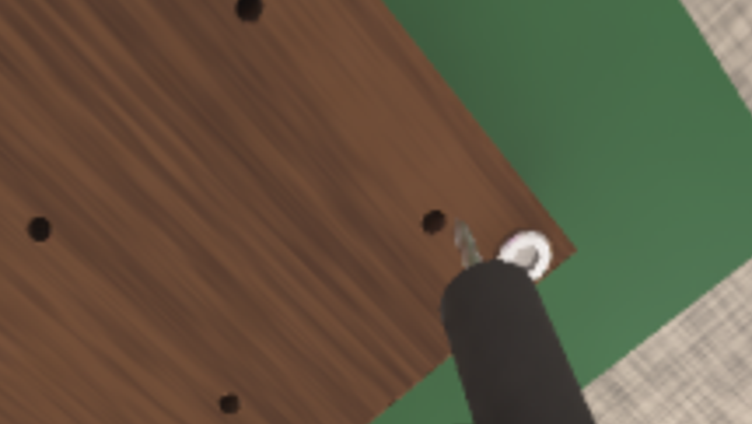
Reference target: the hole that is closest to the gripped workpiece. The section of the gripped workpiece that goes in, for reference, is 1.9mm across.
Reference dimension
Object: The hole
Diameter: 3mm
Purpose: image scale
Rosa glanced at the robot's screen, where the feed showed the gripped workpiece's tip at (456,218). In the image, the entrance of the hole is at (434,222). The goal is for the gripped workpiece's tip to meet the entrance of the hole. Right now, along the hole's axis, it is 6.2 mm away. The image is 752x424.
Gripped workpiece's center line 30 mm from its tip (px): (511,366)
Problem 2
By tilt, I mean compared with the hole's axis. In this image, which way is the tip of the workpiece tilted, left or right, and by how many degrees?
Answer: Right, 5 degrees
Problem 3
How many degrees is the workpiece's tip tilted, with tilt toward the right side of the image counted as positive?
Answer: 5°
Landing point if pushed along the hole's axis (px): (441,201)
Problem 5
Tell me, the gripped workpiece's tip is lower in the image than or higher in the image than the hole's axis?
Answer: Higher
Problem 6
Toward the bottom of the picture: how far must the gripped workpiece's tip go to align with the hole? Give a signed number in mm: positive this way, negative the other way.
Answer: 2.6
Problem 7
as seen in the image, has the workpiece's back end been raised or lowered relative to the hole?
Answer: it's been lowered.
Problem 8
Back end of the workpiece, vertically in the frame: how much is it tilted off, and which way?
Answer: 9°, down
